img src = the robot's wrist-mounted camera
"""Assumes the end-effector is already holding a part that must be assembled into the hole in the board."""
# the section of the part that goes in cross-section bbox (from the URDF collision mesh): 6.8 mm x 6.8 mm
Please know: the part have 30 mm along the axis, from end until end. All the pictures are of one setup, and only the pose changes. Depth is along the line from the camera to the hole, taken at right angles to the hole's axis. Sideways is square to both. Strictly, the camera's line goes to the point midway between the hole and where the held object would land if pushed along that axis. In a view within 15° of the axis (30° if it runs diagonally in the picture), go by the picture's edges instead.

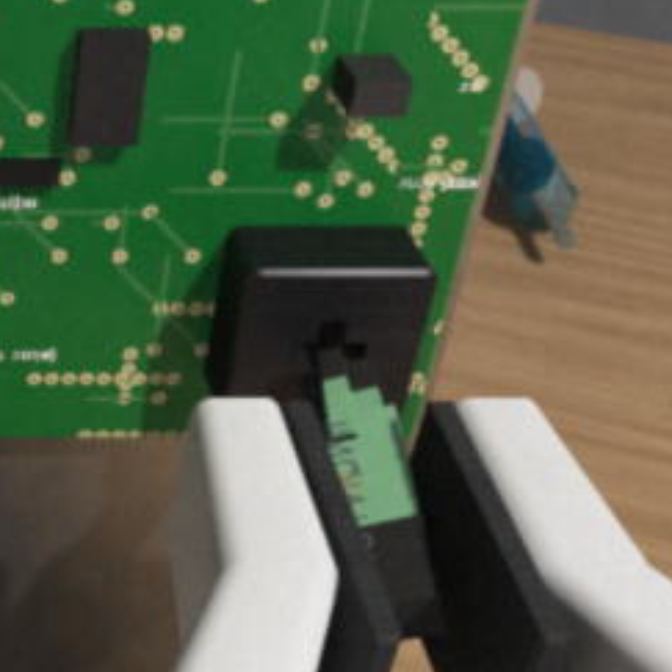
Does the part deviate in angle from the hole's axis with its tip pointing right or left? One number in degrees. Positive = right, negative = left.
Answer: 11

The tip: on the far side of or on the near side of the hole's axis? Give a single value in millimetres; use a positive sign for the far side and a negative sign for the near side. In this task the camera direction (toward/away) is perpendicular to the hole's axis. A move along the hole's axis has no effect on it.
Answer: 0

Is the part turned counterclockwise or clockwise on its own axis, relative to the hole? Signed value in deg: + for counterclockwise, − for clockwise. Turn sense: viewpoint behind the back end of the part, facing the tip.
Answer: 25
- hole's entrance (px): [327, 354]
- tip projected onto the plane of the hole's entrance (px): [327, 354]
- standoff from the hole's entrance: 3 mm

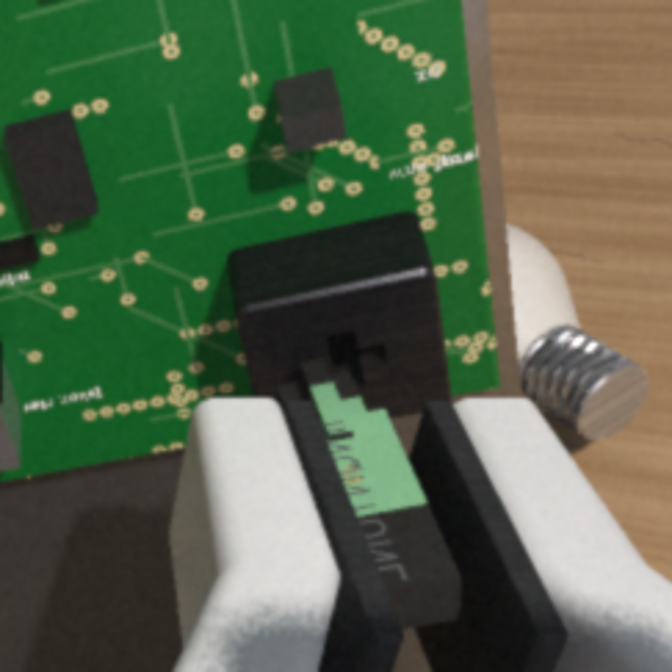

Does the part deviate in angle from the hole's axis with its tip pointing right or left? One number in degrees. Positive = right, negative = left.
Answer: -7

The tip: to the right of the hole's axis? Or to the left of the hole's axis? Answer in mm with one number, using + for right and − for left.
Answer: -3

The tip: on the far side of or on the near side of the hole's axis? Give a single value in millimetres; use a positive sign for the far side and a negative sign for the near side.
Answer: 1

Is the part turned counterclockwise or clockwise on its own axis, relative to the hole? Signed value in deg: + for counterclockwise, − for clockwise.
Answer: -5
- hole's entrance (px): [345, 361]
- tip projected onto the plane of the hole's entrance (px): [310, 374]
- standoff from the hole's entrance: 2 mm

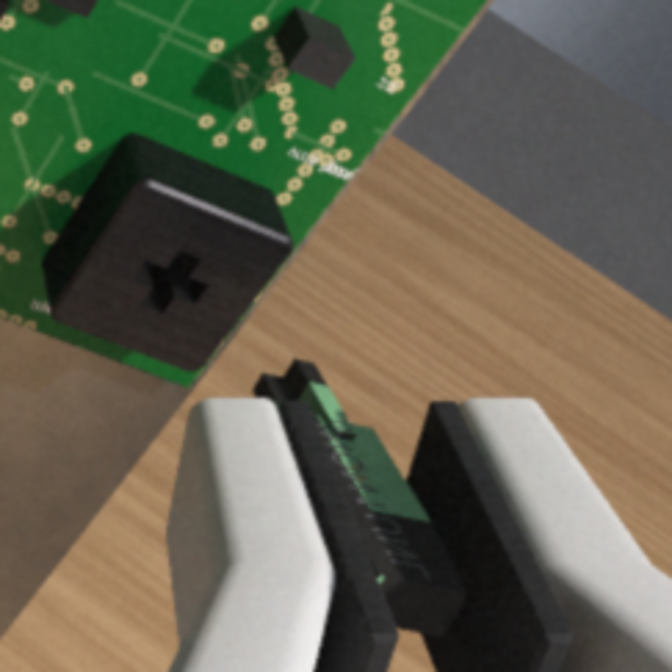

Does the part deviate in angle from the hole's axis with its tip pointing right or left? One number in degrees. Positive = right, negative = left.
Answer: -7

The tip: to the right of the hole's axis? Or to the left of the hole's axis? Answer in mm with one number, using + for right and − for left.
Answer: 8

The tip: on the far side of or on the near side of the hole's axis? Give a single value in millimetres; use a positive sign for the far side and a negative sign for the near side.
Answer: 8

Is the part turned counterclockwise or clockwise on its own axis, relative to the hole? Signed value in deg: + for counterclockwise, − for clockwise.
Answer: 6
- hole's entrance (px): [170, 282]
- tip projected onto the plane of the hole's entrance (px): [263, 318]
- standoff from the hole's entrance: 11 mm

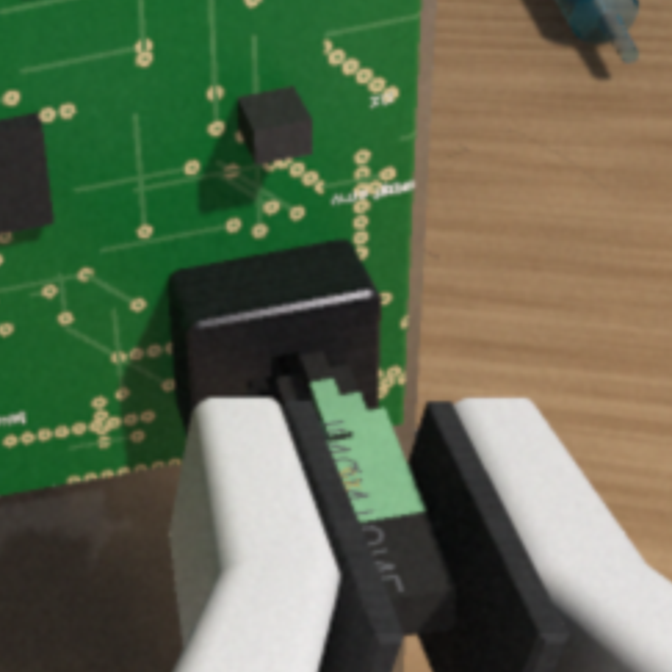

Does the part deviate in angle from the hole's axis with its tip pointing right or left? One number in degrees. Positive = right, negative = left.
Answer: 3

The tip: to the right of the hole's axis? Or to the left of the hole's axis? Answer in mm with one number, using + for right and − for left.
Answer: 2

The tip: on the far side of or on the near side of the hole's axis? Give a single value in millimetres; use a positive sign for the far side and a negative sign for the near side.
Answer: 0

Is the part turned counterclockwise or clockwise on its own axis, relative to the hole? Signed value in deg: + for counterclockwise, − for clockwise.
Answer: 3
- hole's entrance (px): [285, 384]
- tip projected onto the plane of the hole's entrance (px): [310, 373]
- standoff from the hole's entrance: 1 mm

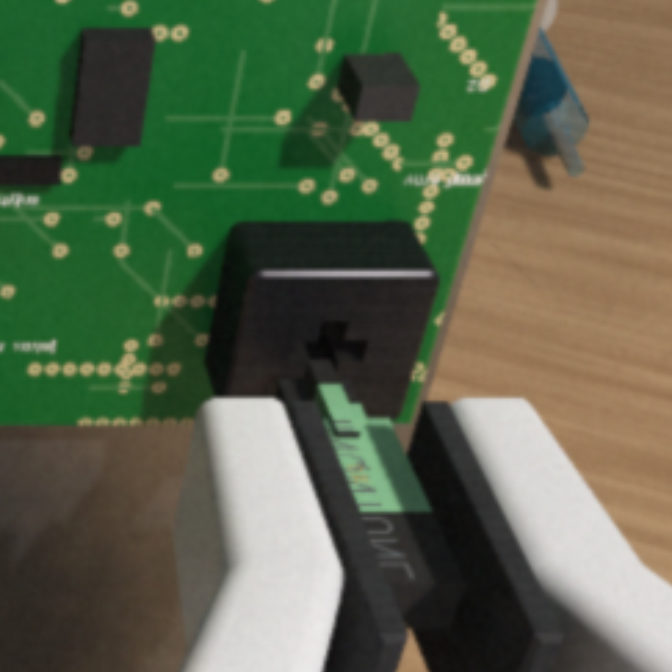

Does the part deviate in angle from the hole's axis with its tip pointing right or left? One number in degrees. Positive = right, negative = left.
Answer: 0

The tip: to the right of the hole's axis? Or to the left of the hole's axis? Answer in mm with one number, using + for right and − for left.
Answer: -3

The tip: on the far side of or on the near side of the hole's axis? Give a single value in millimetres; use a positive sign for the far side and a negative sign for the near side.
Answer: 1

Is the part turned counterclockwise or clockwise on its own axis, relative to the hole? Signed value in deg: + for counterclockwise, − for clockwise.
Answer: 0
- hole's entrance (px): [328, 351]
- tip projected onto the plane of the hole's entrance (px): [303, 368]
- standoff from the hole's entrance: 3 mm
